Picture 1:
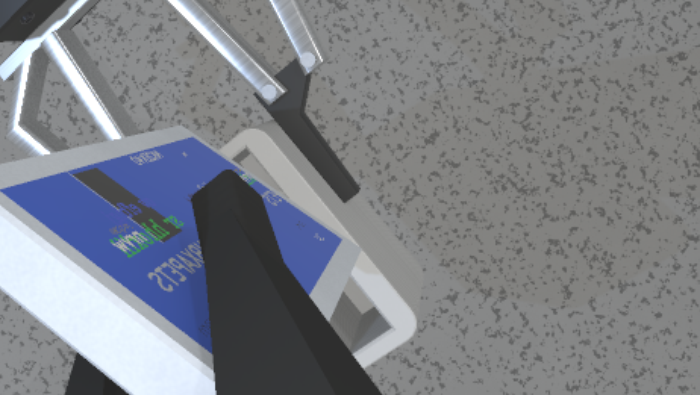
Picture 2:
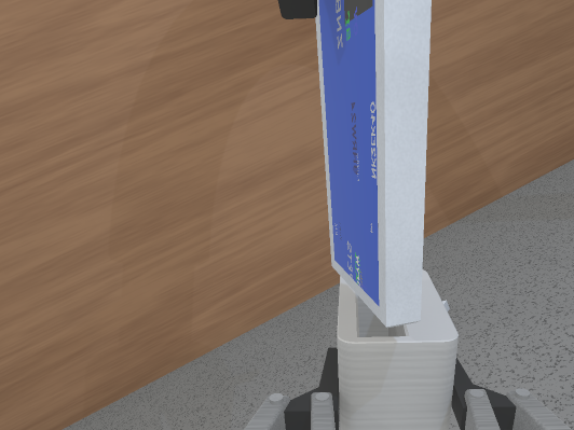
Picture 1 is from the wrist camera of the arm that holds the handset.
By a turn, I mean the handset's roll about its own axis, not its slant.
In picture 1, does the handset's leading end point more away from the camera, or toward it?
Away
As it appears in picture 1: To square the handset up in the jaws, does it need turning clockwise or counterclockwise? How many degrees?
17 degrees clockwise
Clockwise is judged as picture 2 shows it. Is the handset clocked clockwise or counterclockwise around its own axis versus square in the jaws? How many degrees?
17 degrees counterclockwise
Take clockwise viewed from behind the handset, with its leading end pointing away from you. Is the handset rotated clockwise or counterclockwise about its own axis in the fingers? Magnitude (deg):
17 degrees counterclockwise
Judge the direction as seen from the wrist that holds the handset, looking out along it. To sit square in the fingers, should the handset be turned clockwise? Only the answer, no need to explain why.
Yes
